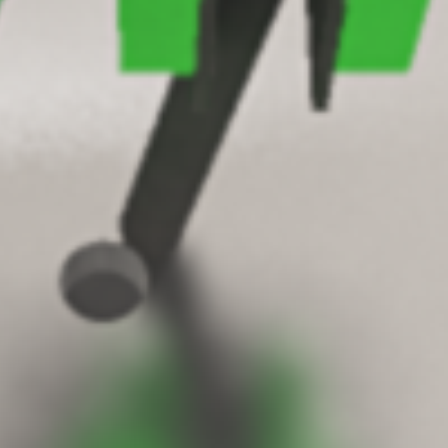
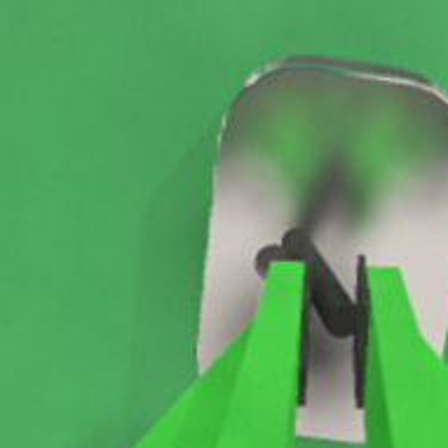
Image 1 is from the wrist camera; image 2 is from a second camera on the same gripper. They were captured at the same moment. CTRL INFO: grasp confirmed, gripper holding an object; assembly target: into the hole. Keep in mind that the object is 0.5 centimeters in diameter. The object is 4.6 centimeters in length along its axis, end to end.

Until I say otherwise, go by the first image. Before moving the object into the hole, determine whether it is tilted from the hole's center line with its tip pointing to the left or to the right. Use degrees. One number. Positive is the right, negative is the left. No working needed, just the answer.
-10

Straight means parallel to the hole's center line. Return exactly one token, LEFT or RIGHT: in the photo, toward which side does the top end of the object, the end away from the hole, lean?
RIGHT

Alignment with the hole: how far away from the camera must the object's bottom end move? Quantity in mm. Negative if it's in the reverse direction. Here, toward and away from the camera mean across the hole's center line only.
-4.1

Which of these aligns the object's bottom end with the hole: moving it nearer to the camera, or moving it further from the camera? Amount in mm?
4.1 mm nearer

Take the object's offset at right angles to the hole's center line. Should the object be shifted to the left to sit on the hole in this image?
Yes

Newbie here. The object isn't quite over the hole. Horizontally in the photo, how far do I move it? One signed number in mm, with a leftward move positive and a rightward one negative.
+3.5 mm

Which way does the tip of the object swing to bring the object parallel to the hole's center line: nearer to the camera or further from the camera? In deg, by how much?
1° further
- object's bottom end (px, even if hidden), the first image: (149, 229)
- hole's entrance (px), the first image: (103, 281)
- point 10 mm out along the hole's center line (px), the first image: (101, 224)
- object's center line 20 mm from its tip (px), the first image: (201, 99)
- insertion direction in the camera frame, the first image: [0.00, 0.54, 0.84]
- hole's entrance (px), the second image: (273, 263)
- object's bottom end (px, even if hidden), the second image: (295, 242)
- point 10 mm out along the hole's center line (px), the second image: (270, 279)
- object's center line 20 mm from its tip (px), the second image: (313, 271)
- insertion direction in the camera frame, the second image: [0.00, -0.31, 0.95]
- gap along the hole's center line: 0.5 mm
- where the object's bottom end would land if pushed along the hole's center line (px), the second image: (295, 241)
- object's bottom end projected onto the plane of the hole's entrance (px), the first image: (149, 232)

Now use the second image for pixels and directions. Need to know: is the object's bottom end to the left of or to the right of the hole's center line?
right

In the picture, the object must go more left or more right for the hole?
More left
